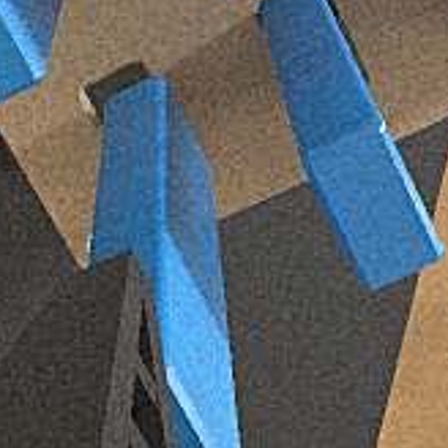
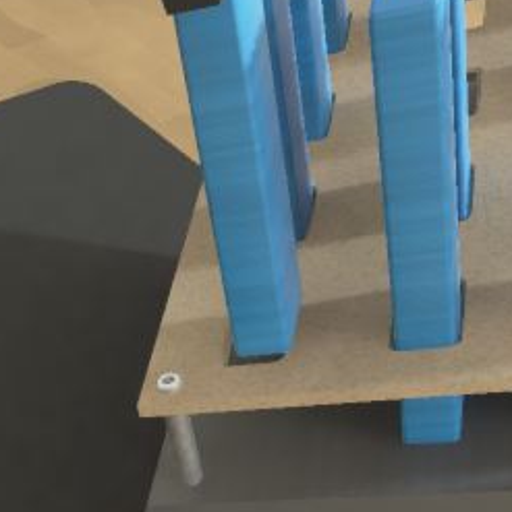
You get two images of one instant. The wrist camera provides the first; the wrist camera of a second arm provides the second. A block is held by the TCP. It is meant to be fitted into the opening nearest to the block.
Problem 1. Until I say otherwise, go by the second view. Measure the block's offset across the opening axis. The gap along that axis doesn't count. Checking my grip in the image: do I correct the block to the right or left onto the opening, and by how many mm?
Left, 2 mm
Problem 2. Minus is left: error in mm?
2 mm
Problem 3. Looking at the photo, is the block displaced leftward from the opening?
No
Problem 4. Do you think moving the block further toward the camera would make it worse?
Yes
